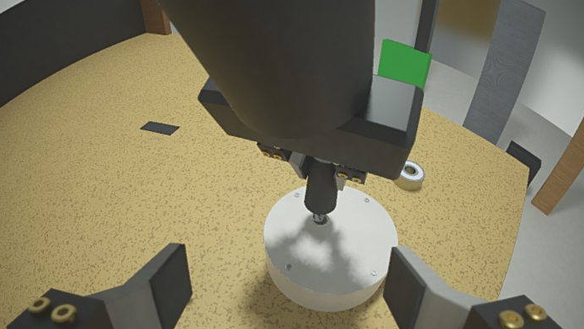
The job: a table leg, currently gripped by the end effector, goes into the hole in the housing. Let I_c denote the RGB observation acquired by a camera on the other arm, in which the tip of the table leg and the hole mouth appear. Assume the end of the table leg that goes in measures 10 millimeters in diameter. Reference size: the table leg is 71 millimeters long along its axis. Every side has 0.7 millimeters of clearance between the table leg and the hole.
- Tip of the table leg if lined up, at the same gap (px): (320, 218)
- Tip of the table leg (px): (318, 217)
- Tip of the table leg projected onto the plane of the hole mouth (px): (318, 218)
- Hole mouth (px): (320, 219)
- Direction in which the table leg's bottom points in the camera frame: [-0.01, 0.65, 0.76]
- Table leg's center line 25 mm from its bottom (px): (320, 198)
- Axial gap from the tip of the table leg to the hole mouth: 1 mm
